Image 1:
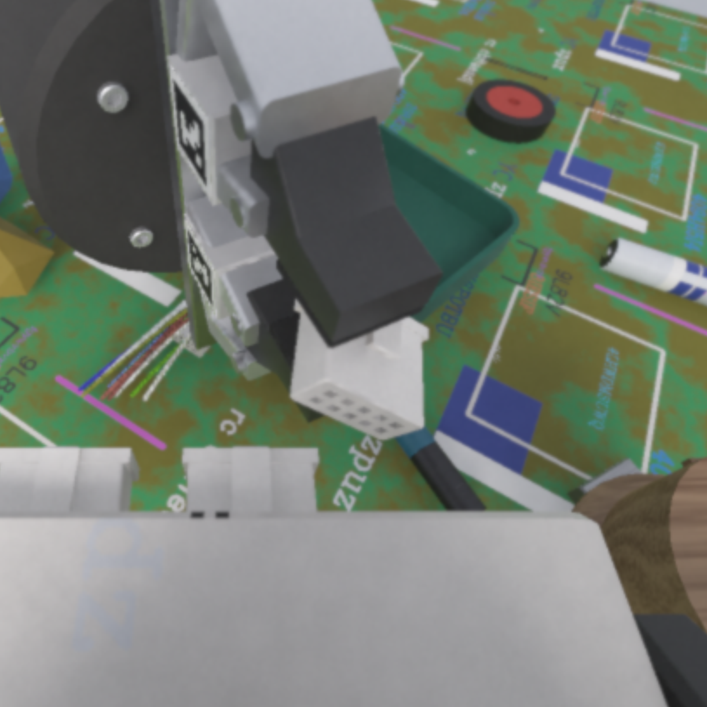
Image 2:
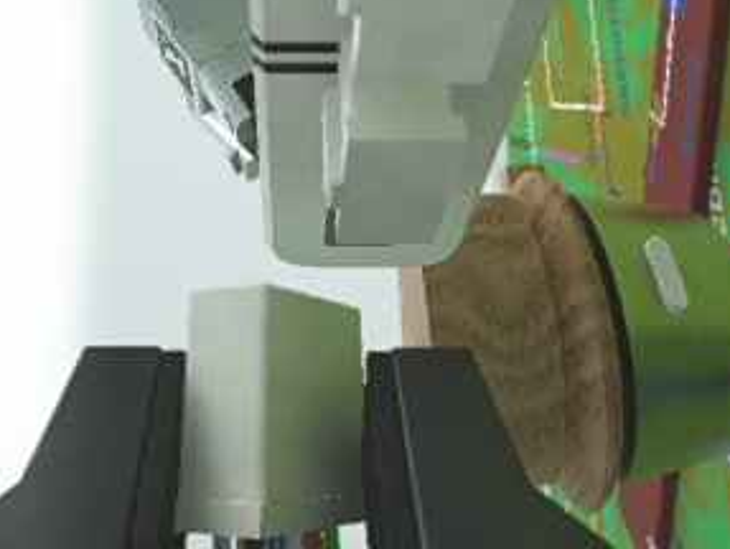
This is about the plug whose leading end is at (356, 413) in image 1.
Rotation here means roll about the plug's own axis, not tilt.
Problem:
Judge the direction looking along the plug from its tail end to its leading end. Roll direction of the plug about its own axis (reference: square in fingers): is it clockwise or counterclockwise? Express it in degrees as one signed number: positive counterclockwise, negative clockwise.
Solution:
31
